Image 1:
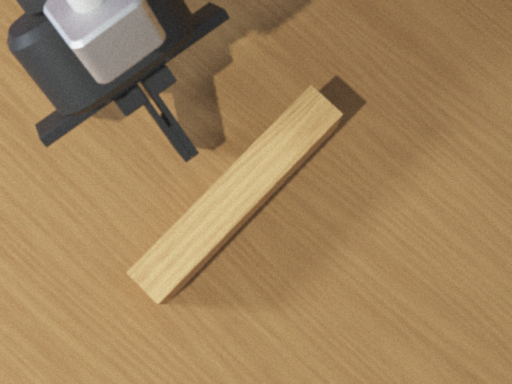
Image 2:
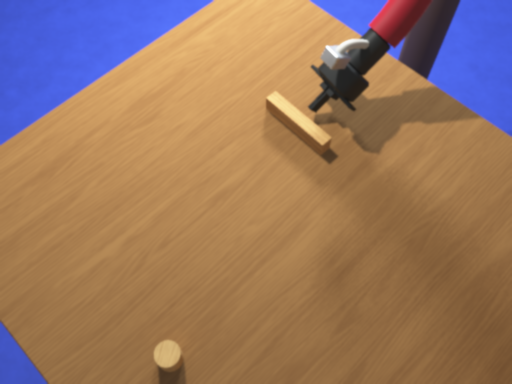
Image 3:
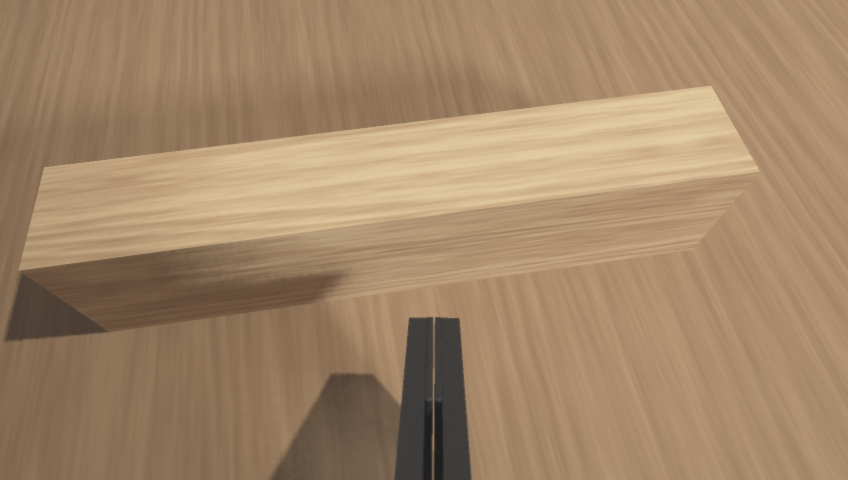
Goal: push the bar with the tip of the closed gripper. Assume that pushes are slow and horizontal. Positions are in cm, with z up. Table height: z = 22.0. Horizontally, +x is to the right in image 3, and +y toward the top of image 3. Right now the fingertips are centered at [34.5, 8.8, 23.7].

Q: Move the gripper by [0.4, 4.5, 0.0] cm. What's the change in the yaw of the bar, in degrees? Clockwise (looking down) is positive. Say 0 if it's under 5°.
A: -20

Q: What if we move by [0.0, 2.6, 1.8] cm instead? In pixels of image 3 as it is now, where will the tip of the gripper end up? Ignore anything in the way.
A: [432, 193]
